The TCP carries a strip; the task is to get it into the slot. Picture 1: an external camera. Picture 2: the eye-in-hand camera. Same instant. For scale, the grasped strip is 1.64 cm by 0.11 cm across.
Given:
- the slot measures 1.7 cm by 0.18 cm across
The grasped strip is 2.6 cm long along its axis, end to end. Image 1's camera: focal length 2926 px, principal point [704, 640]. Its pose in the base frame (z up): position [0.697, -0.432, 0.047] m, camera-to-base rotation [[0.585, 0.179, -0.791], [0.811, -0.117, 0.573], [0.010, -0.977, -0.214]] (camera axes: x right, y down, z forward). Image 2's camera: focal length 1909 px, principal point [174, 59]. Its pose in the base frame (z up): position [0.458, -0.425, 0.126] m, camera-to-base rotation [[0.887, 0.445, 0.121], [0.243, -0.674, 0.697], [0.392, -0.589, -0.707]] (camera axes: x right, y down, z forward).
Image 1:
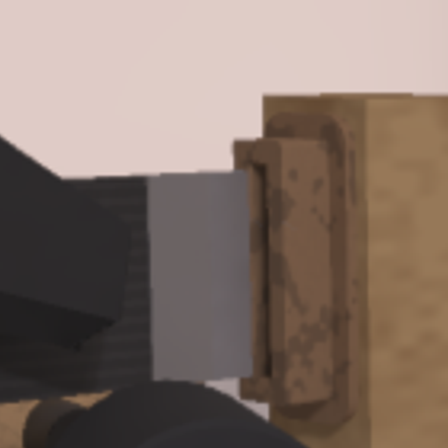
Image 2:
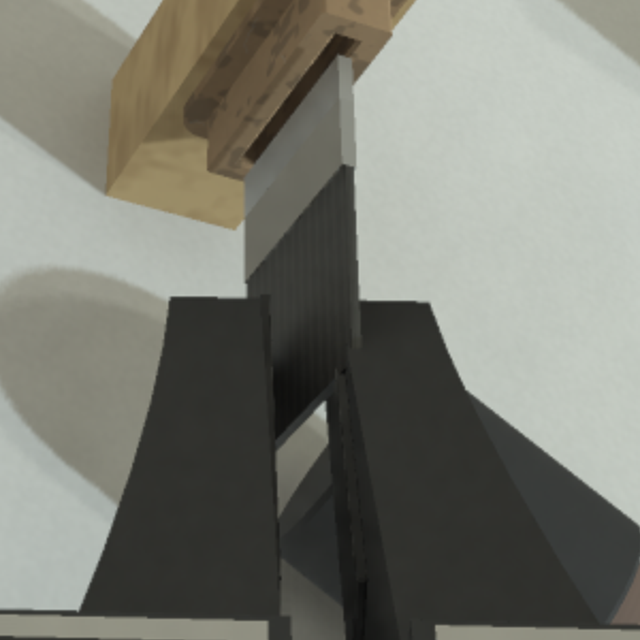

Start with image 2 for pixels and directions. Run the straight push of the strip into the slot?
Yes. It's lined up and straight, so guide it straight in.
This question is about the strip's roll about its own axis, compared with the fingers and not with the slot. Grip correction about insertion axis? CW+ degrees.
-23.2°
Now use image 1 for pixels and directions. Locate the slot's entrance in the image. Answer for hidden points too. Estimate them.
[259, 273]
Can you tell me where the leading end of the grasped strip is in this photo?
[245, 273]
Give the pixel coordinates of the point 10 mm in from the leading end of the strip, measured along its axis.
[146, 281]
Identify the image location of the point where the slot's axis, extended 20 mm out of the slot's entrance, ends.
[57, 289]
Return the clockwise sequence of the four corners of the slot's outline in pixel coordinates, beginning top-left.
[249, 165], [264, 166], [269, 379], [254, 377]
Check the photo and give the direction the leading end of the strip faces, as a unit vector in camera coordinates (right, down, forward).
[0.65, -0.15, 0.74]
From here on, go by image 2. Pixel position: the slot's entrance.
[295, 105]
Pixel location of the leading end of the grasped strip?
[296, 120]
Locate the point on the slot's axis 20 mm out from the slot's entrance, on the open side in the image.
[300, 328]
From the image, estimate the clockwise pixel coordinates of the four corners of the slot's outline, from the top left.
[335, 36], [356, 42], [259, 169], [238, 163]
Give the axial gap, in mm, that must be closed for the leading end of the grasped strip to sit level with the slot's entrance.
1 mm
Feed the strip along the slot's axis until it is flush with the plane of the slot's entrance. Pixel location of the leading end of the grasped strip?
[295, 105]
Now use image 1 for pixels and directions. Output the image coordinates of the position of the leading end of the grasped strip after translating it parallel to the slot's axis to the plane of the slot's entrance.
[259, 272]
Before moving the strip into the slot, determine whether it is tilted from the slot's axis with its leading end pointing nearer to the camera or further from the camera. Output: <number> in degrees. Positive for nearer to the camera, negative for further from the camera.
0.3
